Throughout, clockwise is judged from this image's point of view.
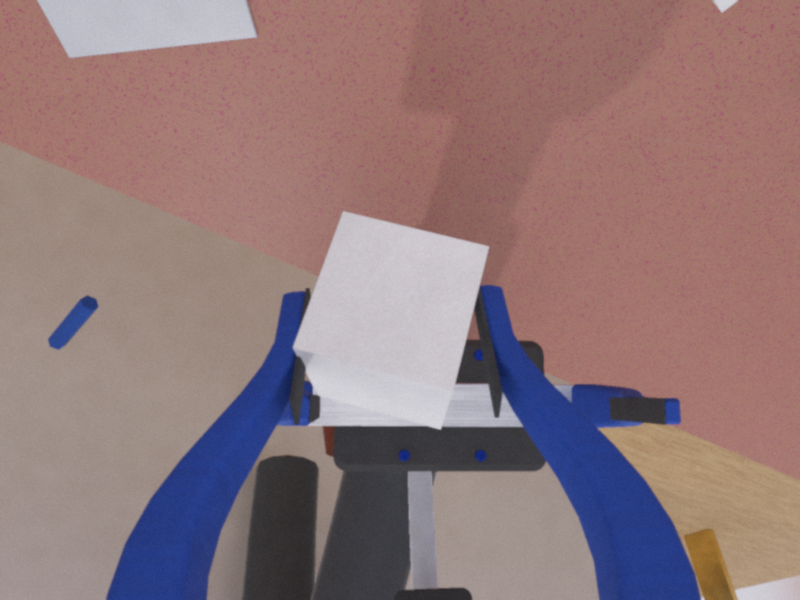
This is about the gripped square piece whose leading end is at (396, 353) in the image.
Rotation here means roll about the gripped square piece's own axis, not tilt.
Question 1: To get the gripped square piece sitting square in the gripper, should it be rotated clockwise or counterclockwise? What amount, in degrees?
Counterclockwise, 18 deg
